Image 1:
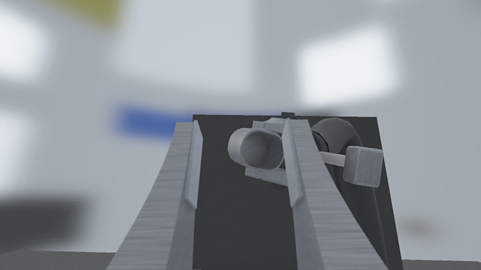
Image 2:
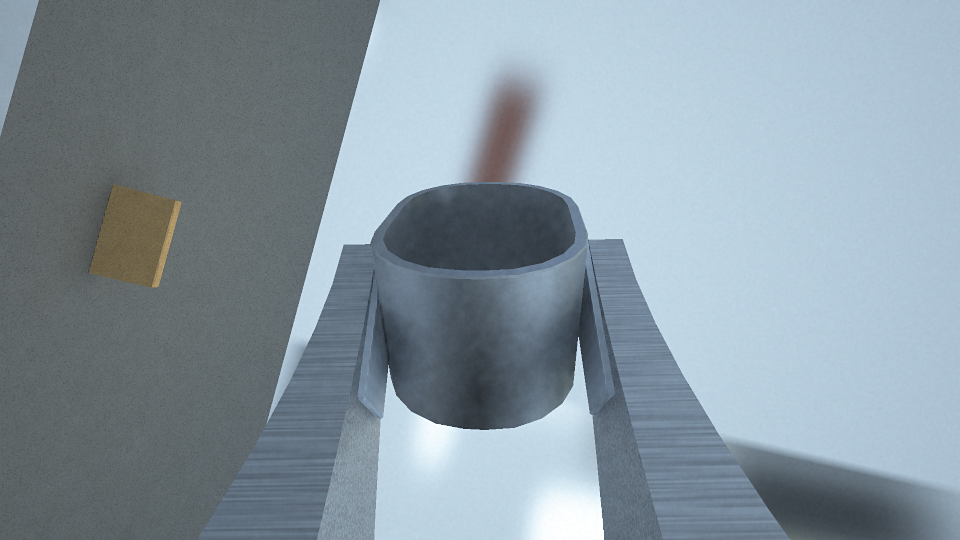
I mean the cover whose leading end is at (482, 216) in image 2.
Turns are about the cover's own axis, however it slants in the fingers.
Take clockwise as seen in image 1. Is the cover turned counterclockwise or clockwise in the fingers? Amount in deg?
clockwise, 5 deg
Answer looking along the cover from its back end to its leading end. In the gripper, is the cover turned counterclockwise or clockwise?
counterclockwise
